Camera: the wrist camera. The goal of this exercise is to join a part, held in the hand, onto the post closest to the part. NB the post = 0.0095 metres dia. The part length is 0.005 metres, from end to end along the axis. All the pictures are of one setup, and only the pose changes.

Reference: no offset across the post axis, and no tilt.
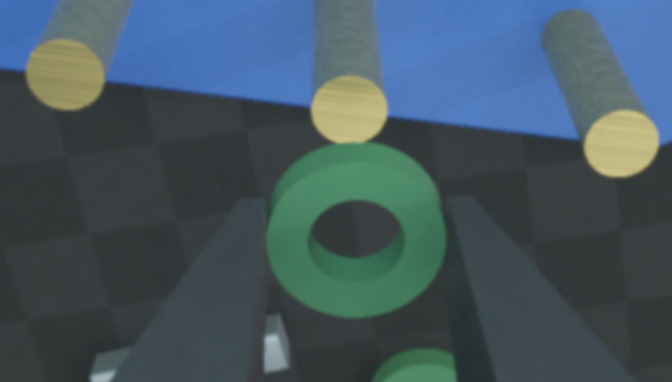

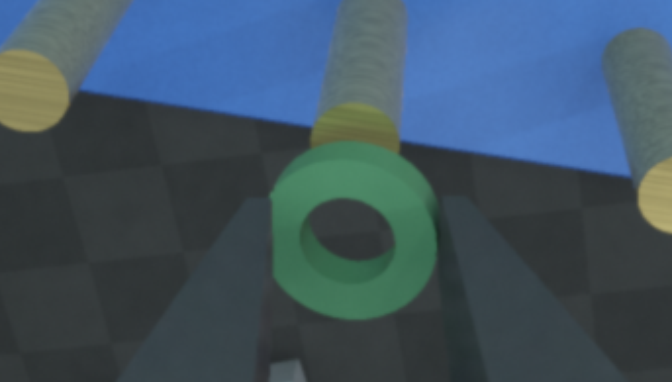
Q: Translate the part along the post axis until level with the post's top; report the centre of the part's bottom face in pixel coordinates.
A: [356, 208]
